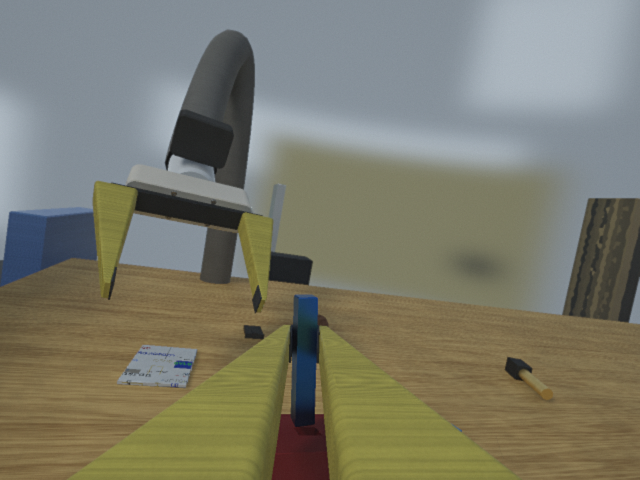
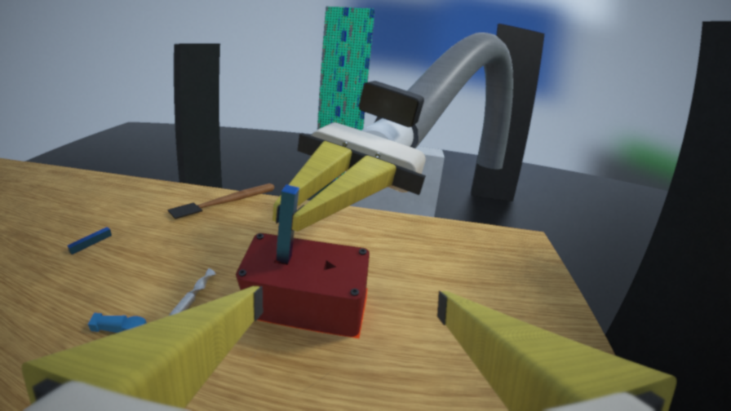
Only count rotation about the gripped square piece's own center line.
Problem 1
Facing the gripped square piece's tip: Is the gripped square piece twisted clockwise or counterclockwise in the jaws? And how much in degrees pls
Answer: 15 degrees clockwise
